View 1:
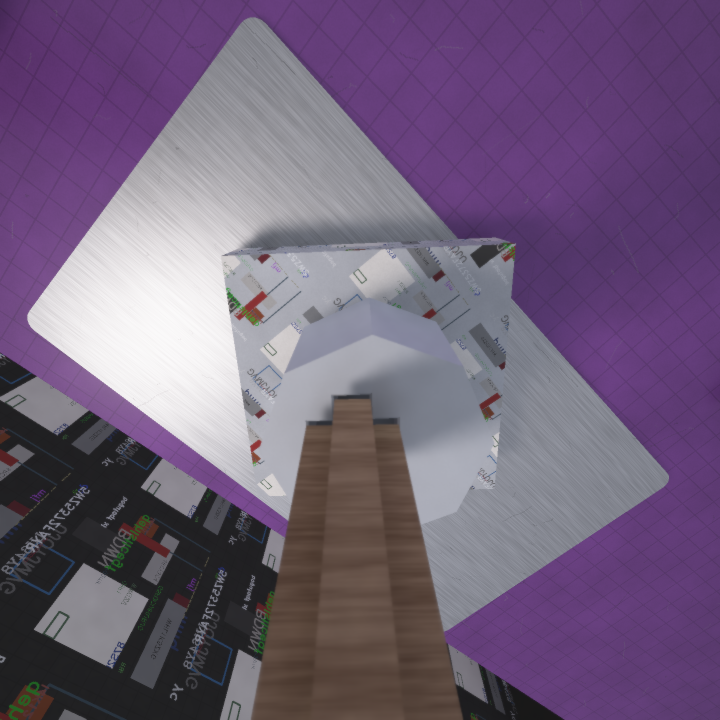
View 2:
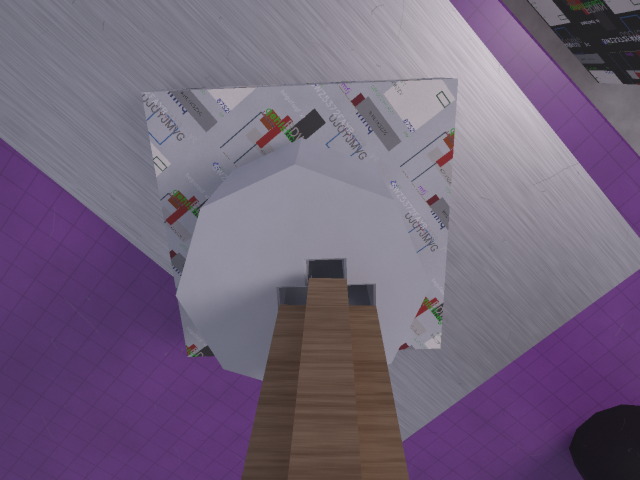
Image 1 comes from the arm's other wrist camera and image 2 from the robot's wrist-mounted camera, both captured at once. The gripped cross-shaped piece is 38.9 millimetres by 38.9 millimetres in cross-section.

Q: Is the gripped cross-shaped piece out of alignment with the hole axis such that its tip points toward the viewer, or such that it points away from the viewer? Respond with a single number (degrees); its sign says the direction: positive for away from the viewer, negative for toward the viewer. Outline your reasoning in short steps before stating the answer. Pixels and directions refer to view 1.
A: If it were straight, the gripped cross-shaped piece would be seen about 32° from end-on
It's seen about 32° from end-on
Its back end leans 32 - 32 = 0°
=> 0
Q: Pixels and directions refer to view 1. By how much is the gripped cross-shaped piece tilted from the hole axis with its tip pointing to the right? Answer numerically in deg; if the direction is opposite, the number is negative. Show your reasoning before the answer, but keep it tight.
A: Tip at (352, 440)
50 mm back along its center line: (353, 524)
If it were straight, that would be at (350, 524)
The difference has a component of 3.7 px to the right
At about 3.16 px/mm, that's 3.7 / 3.16 = 1.2 mm
Its back end leans asin(1.2 / 50) = 1° that way, so its tip points to the left
=> -1
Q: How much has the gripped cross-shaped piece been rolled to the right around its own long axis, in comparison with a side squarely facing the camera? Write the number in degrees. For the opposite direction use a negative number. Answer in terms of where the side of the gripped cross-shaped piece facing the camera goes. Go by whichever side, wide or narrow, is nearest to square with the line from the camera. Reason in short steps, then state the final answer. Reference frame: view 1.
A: Across its tip, its midline runs from (307, 440) to (398, 439)
Square to the camera, that would run from (307, 441) to (398, 439)
So it's rolled about 0°
=> 0
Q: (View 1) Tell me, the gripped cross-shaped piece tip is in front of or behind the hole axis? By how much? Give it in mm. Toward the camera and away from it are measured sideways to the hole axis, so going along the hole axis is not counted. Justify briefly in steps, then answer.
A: View 1: tip at (352, 440), hole at (353, 435)
View 2: tip at (327, 321), hole at (326, 303)
Let g be the gap along the axis, d the offset away from view 1's camera, and s the offset to the right in view 1
s ≈ -0.3 mm
In view 1 it looks 1.8 mm out along the axis: 0.52 g + 0.86 d = 1.8
In view 2 it looks 7.1 mm out along the axis: 0.49 g - 0.87 d - 0.05 s = 7.1
Solving: g = 8.8 mm, d = -3.2 mm
=> in front, 3.2 mm
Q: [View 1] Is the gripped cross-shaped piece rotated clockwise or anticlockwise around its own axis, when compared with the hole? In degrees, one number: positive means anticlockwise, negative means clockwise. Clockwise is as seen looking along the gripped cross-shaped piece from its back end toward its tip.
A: -2
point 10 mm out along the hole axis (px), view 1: (353, 448)
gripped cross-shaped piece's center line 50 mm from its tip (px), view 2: (326, 408)
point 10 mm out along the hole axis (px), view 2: (327, 315)
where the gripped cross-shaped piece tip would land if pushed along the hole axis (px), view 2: (327, 310)
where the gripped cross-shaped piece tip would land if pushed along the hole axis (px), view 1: (353, 429)
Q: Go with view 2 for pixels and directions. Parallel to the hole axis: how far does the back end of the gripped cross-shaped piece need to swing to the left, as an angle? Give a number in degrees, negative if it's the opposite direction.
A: -1
